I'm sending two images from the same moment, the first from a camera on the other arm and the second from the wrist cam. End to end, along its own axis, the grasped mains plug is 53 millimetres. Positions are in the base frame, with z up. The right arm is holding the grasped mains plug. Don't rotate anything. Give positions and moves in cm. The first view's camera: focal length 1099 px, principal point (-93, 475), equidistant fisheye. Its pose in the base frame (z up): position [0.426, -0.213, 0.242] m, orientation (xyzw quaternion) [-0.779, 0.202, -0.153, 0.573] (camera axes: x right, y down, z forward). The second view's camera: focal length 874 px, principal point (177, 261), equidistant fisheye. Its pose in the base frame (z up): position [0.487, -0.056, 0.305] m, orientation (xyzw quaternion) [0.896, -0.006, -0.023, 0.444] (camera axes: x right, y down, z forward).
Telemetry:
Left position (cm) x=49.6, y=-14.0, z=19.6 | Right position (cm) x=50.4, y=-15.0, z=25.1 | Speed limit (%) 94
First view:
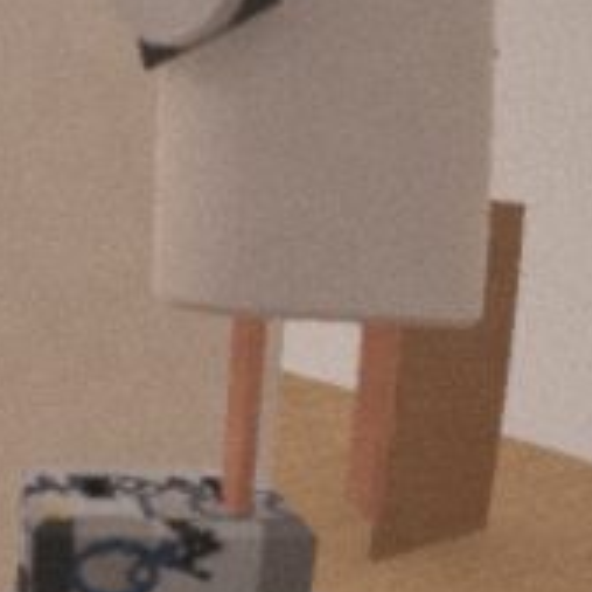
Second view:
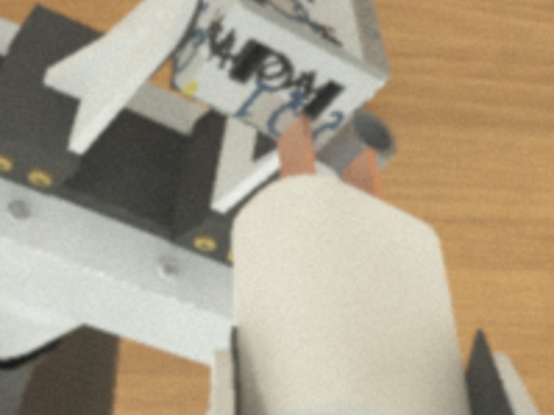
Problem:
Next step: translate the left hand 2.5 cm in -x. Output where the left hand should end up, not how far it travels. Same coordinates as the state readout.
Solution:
x=47.1, y=-14.0, z=19.6
